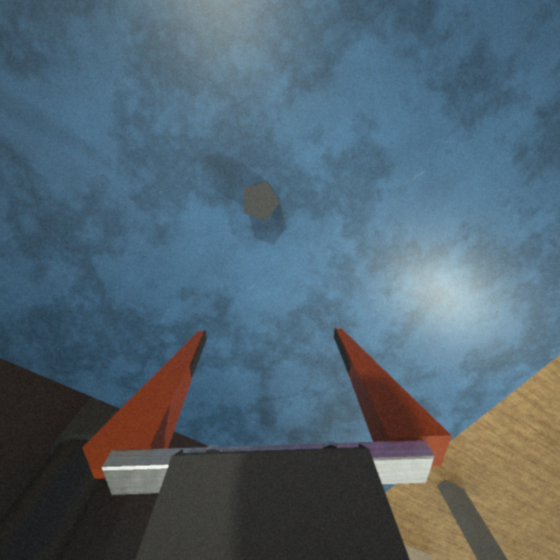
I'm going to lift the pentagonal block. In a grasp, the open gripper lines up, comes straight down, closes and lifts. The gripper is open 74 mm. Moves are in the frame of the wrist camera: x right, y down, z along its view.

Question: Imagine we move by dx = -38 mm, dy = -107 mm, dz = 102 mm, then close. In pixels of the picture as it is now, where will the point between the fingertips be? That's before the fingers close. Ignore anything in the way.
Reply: [235, 202]

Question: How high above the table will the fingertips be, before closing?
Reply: 17 mm

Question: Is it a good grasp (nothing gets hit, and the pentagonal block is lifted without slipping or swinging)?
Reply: No.

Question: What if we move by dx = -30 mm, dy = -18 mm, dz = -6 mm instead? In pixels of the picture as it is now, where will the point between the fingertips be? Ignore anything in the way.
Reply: [215, 303]

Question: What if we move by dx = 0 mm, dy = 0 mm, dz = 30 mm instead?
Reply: [272, 324]

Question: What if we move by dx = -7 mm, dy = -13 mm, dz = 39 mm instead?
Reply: [262, 305]

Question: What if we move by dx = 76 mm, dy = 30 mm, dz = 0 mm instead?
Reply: [402, 384]

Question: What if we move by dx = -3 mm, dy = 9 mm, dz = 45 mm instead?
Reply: [269, 333]

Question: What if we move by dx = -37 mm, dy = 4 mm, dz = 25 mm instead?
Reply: [217, 332]

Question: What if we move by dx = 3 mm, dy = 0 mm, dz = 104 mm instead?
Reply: [277, 311]

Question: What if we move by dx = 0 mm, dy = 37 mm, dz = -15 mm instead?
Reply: [269, 410]
